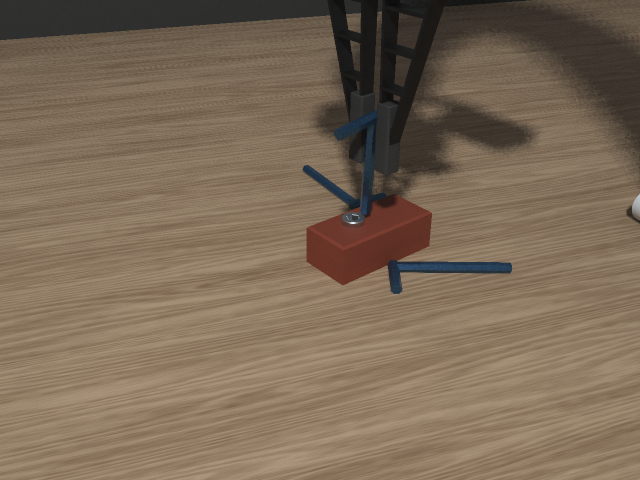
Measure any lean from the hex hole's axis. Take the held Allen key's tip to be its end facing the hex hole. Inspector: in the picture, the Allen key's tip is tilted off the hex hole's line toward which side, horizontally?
Left

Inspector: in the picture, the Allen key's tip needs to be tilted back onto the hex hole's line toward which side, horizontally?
Right

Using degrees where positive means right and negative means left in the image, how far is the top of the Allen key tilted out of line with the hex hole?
2°

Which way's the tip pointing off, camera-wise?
Away from the camera.

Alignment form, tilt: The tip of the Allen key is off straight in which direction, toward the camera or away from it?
The tip is off straight by 16° away from the camera.

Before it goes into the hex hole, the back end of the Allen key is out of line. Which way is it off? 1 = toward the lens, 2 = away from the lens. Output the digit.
1

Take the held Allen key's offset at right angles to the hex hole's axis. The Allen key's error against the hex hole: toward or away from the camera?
Away

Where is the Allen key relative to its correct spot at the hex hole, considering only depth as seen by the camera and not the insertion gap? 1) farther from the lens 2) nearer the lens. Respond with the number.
1

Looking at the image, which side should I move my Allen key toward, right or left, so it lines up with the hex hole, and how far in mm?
Left, 6.4 mm
